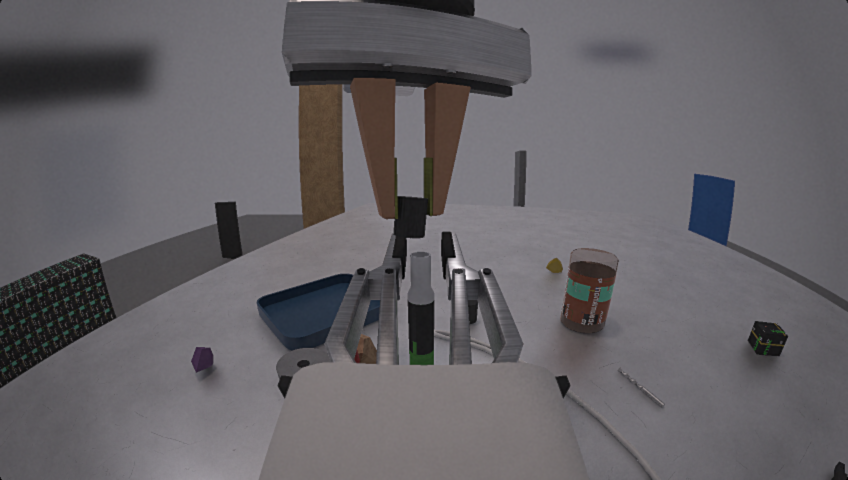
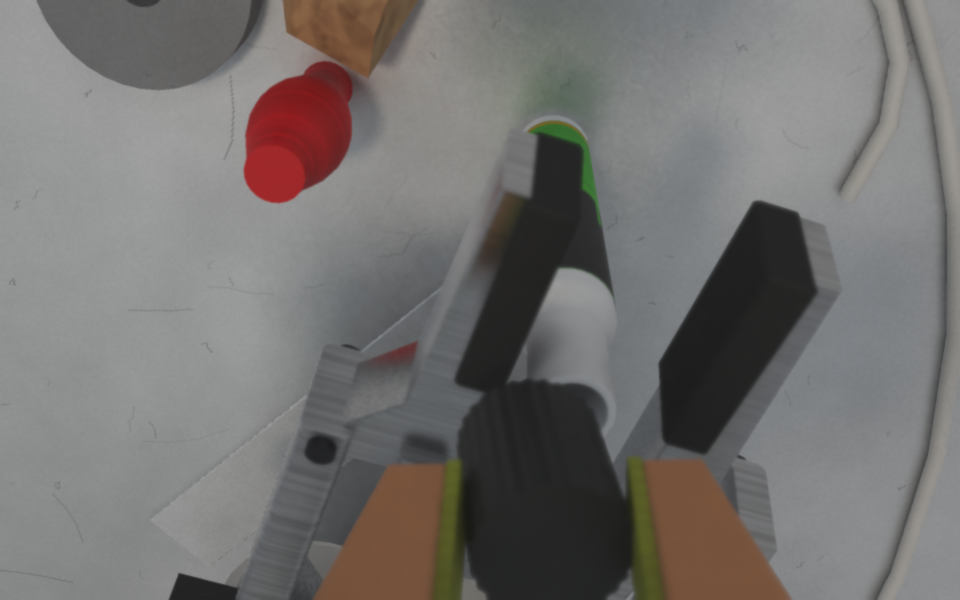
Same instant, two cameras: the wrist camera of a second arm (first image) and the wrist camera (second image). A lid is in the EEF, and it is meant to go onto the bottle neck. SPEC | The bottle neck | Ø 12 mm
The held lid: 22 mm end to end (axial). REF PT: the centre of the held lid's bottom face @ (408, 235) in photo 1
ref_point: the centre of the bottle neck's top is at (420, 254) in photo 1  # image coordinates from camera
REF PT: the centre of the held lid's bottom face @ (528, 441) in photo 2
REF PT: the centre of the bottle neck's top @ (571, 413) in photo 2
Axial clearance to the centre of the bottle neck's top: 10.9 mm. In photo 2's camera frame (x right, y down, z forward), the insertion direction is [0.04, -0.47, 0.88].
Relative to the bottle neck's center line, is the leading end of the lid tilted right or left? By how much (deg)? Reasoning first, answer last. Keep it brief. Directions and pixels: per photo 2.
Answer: Leading end at (528, 441)
20 mm back along its center line: (550, 542)
If it were straight, that would be at (529, 550)
The difference has a component of 21.9 px right
At about 9.33 px/mm, that's 21.9 / 9.33 = 2.3 mm
Its back end leans asin(2.3 / 20) = 7° that way, so its leading end points left
=> left, 7°
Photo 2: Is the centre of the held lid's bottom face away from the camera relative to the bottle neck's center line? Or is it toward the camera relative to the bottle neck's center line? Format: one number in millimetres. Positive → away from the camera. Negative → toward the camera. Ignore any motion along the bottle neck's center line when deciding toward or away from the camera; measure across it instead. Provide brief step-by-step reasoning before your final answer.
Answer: Photo 2: leading end at (528, 441), bottle neck at (571, 413)
Photo 1: leading end at (408, 235), bottle neck at (420, 254)
Let g be the gap along the axis, d the offset away from photo 2's camera, and s the offset to the right in photo 2
s ≈ -5.7 mm
In photo 2 it looks 3.1 mm out along the axis: 0.56 g + 0.83 d + 0.03 s = 3.1
In photo 1 it looks 10.8 mm out along the axis: 0.95 g - 0.28 d + 0.1 s = 10.8
Solving: g = 11.0 mm, d = -3.4 mm
=> -3.4
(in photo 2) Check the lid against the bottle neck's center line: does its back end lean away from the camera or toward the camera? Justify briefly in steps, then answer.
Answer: Leading end at (528, 441)
20 mm back along its center line: (550, 542)
If it were straight, that would be at (529, 550)
The difference has a component of 6.5 px toward the camera
At about 7.2 px/mm, that's 6.5 / 7.2 = 0.9 mm
Its back end leans asin(0.9 / 20) = 3° that way, so its leading end points away from the camera
=> toward
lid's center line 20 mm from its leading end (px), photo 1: (411, 200)
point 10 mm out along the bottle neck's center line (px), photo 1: (420, 237)
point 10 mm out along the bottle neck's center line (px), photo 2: (574, 458)
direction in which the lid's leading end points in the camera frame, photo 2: [-0.07, -0.42, 0.91]
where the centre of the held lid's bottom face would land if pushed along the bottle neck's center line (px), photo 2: (528, 393)
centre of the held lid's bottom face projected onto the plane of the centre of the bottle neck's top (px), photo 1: (409, 253)
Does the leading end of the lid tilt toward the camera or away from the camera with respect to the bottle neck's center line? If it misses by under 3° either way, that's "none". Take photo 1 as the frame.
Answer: toward
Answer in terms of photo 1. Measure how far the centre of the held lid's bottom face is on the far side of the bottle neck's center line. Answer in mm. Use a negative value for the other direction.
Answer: 1.4
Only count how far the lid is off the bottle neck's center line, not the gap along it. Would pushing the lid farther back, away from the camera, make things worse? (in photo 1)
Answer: Yes
